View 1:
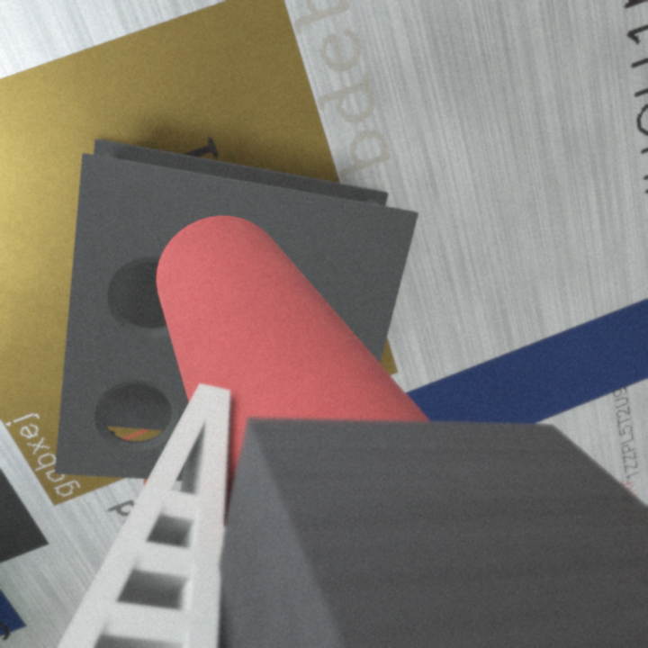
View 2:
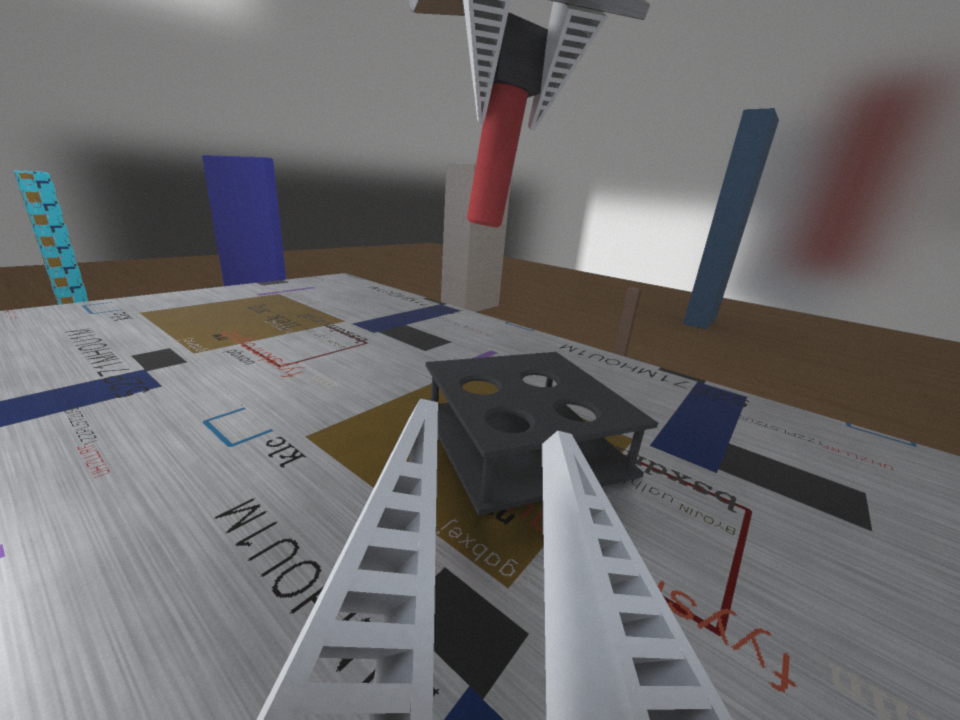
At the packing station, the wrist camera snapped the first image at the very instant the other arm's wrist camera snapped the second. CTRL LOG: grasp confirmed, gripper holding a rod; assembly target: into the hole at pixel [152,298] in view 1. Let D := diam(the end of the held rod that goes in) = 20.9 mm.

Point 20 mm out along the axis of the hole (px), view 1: [150, 323]
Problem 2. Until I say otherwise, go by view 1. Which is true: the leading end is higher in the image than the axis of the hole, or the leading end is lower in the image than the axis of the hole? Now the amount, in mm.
33.4 mm higher
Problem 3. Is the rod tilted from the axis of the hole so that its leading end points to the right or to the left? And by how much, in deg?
6.5 degrees left
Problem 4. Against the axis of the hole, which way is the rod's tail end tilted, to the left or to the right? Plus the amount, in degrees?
6.5 degrees right
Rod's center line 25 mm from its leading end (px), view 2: [492, 179]
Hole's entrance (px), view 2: [480, 384]
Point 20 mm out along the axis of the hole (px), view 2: [483, 352]
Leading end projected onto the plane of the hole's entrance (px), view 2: [473, 359]
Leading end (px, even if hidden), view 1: [219, 274]
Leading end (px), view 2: [483, 224]
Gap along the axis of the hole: 85.7 mm
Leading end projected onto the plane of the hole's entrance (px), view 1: [200, 182]
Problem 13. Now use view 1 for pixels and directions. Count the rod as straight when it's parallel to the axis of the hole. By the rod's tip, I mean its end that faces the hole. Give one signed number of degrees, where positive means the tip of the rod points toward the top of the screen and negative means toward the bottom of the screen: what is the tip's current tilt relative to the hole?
2.1
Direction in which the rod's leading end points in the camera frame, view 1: [-0.31, -0.39, 0.87]
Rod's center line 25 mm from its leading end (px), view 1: [252, 334]
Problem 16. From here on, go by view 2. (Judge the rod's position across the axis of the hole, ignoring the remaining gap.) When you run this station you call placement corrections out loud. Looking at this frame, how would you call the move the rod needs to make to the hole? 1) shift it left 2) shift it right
2
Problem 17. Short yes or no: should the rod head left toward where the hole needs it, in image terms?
No
